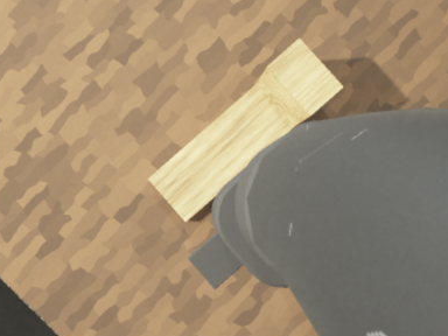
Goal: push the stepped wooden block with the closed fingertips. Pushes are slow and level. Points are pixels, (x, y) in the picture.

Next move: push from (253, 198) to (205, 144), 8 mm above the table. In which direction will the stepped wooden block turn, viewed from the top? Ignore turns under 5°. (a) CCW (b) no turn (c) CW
c
